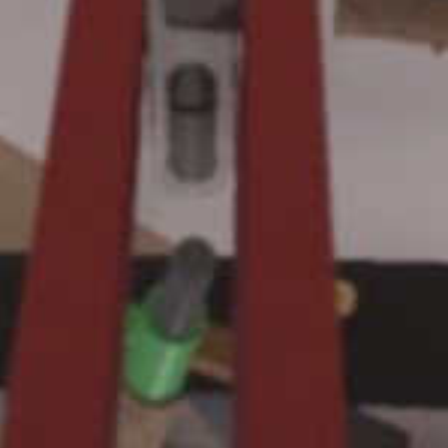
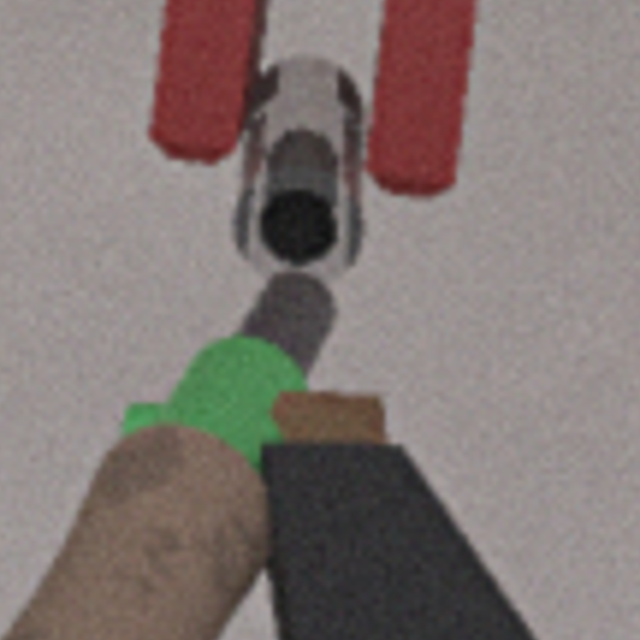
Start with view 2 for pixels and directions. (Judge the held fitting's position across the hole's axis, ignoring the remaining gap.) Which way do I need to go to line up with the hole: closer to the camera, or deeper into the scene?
Deeper into the scene.
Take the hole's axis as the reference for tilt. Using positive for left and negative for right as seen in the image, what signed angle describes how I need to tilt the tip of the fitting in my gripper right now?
11°
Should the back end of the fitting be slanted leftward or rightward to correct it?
It should be slanted rightward.
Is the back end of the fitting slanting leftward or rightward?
It slants leftward.
